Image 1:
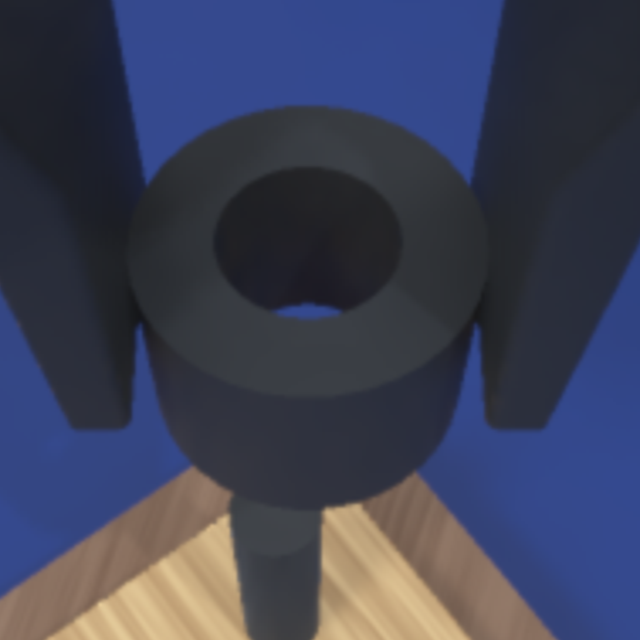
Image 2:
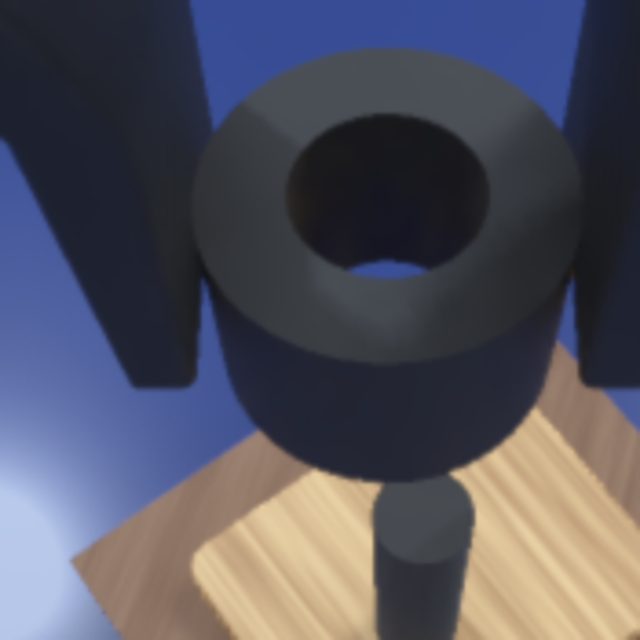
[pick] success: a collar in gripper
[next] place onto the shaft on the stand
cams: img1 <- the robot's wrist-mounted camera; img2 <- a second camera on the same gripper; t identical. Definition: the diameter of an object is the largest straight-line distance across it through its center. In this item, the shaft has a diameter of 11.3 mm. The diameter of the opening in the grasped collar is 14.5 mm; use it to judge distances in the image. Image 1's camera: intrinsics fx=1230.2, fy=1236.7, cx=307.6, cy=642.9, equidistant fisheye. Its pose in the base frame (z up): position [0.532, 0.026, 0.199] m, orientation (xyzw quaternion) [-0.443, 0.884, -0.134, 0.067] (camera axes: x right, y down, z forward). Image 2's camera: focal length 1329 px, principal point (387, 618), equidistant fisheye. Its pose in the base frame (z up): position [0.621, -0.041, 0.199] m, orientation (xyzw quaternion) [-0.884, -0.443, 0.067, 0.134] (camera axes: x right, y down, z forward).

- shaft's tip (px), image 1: (275, 511)
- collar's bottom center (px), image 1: (308, 371)
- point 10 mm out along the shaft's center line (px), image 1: (272, 475)
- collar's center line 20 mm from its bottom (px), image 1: (308, 243)
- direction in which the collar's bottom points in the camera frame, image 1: [0.00, 0.30, 0.96]
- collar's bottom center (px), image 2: (387, 333)
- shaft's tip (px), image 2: (423, 514)
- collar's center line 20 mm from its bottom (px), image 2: (387, 197)
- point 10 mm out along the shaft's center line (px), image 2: (426, 478)
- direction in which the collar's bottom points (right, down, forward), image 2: [0.00, 0.30, 0.96]
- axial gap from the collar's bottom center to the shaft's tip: 36.6 mm
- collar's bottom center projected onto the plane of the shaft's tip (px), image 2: (387, 498)
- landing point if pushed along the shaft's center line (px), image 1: (308, 526)
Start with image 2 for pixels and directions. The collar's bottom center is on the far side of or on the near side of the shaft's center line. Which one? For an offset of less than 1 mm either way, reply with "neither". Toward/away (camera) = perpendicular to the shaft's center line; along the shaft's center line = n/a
far side
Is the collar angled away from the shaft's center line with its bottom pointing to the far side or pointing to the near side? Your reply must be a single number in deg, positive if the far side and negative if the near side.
0.0
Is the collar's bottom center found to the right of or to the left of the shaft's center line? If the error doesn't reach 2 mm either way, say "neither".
left
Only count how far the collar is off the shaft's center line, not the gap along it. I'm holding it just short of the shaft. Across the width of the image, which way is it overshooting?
To the left.
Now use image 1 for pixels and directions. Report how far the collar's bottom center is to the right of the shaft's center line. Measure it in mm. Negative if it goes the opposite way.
3.8
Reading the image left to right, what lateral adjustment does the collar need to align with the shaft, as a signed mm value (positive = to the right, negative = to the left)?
-3.8 mm
